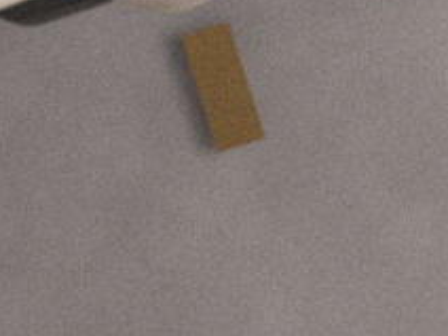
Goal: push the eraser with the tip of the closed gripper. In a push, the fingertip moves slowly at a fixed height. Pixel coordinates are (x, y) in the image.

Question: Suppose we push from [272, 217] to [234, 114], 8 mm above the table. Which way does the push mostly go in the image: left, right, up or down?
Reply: up

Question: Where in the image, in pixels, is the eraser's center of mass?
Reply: [223, 87]

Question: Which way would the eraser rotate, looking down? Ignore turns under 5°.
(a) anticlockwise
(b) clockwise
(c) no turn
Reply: c
